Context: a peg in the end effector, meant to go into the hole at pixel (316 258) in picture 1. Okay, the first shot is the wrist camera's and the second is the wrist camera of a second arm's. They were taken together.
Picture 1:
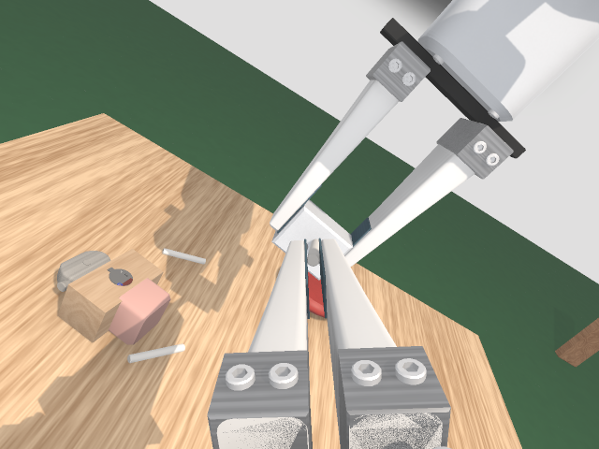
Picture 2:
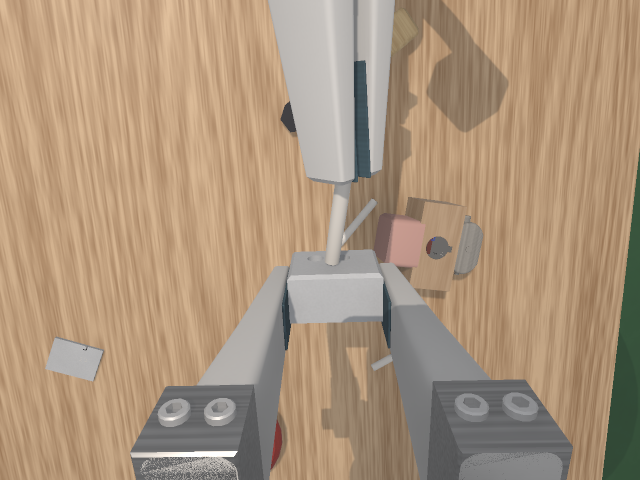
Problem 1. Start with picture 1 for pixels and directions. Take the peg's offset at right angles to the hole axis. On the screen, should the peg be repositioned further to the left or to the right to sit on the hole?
It should be repositioned further to the right.

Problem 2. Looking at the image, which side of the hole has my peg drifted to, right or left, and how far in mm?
Left, 1.1 mm

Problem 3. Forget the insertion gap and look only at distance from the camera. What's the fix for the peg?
Move it away from the camera.

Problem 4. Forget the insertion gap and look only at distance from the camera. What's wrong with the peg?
Too close to the camera.

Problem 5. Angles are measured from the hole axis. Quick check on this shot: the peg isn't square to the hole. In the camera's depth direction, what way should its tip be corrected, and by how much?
Toward the camera, 13°
